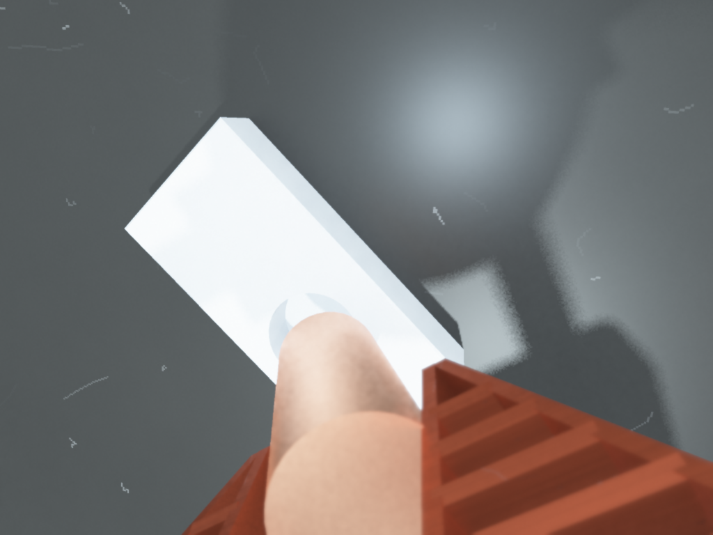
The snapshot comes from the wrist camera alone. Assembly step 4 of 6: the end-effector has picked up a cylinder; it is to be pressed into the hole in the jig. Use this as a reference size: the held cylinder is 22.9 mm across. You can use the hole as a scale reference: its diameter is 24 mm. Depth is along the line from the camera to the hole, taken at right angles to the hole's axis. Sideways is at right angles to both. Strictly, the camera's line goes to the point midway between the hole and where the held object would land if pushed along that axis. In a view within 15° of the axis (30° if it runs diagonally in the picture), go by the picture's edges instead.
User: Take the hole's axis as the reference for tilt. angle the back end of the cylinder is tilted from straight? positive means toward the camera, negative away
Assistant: +18°
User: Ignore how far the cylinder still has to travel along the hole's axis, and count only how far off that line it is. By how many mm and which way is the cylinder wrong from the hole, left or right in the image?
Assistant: 6.0 mm right
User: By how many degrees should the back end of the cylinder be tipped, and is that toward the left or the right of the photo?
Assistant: 11°, toward the left.
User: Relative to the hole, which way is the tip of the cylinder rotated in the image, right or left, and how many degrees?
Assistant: Left, 11 degrees
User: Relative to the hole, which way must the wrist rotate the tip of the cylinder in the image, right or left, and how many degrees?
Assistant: Right, 11 degrees
